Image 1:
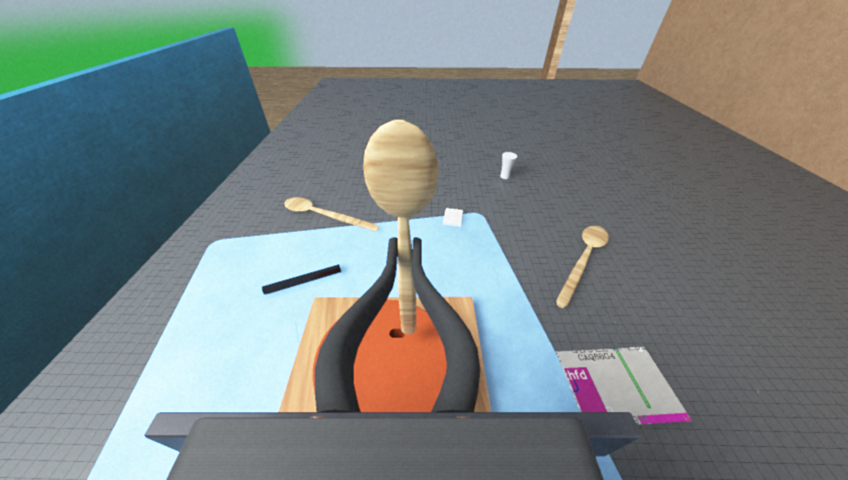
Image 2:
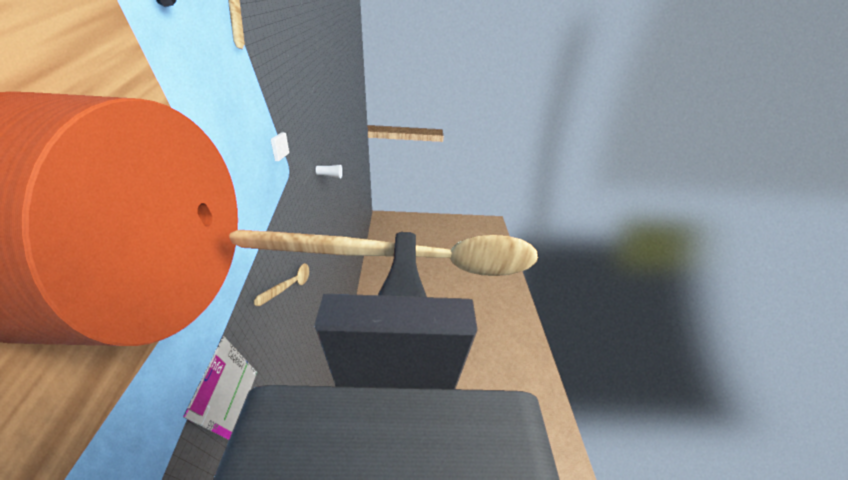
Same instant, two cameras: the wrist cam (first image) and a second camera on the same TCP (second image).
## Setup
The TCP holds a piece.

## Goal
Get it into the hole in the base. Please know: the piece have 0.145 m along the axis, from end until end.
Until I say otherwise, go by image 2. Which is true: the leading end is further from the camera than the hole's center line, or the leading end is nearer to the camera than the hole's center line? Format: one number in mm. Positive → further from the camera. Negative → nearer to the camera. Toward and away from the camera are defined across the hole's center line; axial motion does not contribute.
1.8

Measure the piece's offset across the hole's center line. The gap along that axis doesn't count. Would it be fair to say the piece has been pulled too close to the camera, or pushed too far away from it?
pushed
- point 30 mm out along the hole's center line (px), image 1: (395, 309)
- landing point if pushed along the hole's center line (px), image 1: (409, 340)
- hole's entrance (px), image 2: (205, 214)
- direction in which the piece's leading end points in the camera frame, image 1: [0.00, 0.71, 0.70]

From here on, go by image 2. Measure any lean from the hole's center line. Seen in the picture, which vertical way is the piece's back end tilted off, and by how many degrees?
Down, 2°

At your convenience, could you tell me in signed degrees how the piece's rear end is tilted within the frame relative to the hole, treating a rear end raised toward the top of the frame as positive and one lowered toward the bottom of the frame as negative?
-2°
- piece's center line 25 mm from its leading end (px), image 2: (285, 242)
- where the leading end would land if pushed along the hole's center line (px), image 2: (206, 237)
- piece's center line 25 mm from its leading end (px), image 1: (408, 312)

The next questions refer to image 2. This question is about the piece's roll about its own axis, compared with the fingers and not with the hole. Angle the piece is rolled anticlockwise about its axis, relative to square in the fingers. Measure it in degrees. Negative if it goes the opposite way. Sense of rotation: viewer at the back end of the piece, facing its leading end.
0
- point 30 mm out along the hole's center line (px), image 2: (271, 217)
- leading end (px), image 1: (409, 332)
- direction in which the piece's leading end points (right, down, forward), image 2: [-1.00, -0.07, -0.01]
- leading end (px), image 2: (232, 238)
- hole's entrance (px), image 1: (397, 333)

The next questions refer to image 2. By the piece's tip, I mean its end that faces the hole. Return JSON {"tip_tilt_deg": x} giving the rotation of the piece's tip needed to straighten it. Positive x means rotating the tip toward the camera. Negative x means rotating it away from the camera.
{"tip_tilt_deg": 2}
